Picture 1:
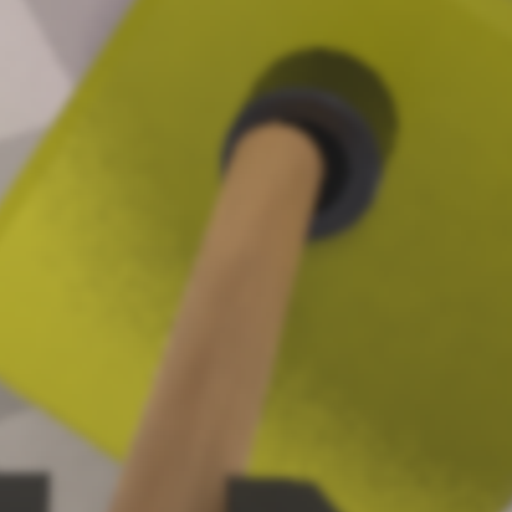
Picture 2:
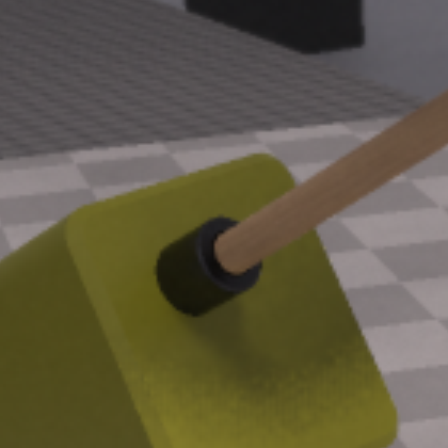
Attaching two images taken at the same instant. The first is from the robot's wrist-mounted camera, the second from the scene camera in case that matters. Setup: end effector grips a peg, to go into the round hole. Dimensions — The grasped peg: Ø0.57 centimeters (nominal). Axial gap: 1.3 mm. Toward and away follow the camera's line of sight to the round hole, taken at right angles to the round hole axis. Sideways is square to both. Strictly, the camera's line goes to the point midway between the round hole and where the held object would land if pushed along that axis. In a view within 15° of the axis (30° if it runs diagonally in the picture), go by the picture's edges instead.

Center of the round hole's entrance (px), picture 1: (299, 168)
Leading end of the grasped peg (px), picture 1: (276, 166)
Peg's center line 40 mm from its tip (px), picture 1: (197, 429)
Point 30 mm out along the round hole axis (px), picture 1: (216, 345)
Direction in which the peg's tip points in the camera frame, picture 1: [0.15, -0.30, 0.94]
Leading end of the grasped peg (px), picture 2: (230, 254)
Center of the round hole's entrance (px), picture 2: (231, 253)
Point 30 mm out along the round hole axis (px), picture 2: (370, 170)
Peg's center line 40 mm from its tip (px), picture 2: (429, 128)
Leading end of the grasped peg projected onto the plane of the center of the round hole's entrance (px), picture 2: (224, 257)
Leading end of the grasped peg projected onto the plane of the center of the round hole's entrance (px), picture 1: (279, 160)

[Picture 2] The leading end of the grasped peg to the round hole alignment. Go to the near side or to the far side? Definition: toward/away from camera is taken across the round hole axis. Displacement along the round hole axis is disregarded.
Far side

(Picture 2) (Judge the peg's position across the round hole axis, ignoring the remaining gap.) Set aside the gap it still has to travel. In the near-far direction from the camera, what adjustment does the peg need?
Move it farther from the camera.

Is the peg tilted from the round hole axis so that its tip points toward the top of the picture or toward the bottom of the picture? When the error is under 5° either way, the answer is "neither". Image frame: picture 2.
neither

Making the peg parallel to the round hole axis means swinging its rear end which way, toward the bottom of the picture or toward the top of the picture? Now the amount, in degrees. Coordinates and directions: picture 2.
Down, 1°

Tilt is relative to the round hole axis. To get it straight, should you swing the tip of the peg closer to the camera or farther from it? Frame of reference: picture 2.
farther

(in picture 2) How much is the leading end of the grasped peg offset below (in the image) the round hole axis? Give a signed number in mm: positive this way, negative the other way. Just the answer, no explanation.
+0.1
